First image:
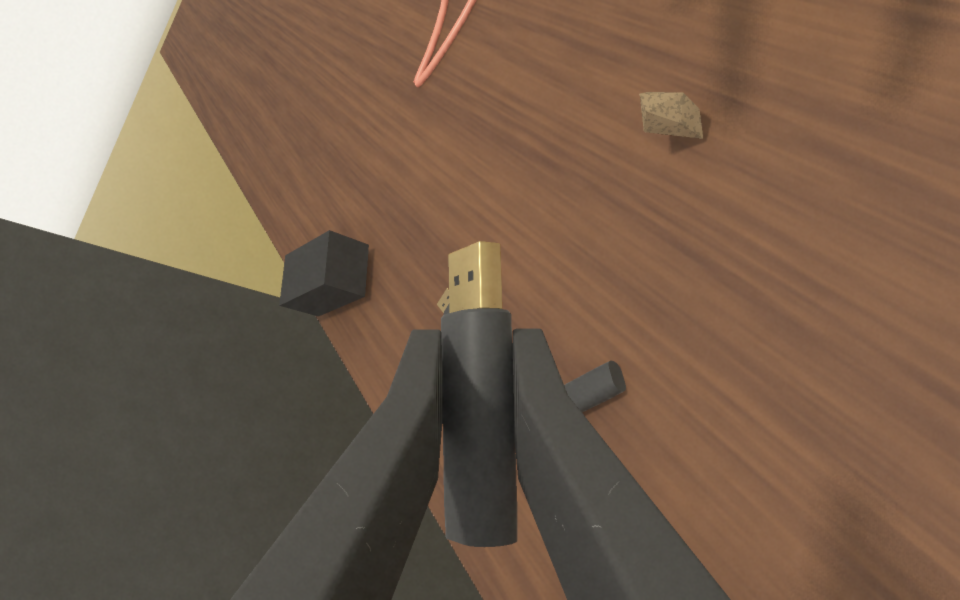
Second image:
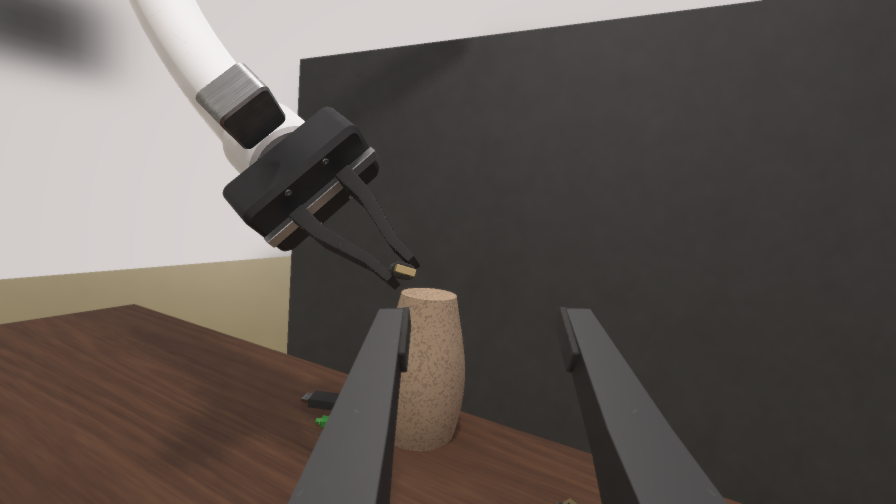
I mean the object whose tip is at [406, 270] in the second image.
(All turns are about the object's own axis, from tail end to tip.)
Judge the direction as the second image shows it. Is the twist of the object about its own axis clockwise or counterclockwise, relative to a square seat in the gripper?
Counterclockwise
